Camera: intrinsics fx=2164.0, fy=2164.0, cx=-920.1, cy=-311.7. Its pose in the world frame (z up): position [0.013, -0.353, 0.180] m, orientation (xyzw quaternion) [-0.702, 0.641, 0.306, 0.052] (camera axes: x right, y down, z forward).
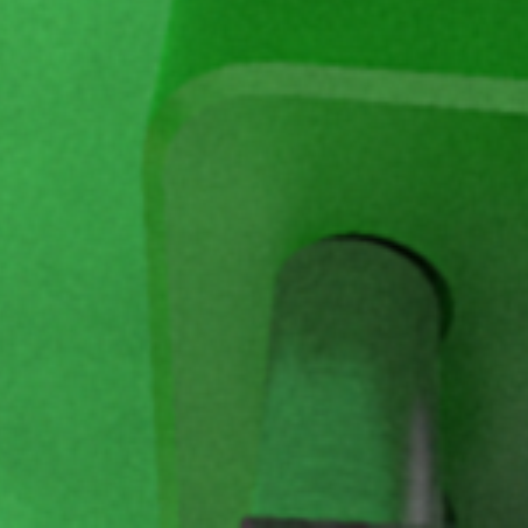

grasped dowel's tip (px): (354, 302)
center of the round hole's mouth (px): (367, 298)
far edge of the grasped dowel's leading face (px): (352, 363)
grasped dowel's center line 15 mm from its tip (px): (349, 429)
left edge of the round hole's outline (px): (283, 285)
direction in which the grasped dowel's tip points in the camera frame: [0.50, -0.32, 0.81]
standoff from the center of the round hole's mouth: 1.2 mm
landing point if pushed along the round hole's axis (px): (354, 293)

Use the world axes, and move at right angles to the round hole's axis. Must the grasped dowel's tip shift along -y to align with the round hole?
yes

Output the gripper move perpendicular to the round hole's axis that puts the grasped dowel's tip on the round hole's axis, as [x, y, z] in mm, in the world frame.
[-0.2, -0.8, 0.0]

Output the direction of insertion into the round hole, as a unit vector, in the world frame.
[0.00, 0.00, -1.00]

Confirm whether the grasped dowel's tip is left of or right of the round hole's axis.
left

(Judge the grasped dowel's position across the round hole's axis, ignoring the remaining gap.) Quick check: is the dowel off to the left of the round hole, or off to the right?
It's off to the left.
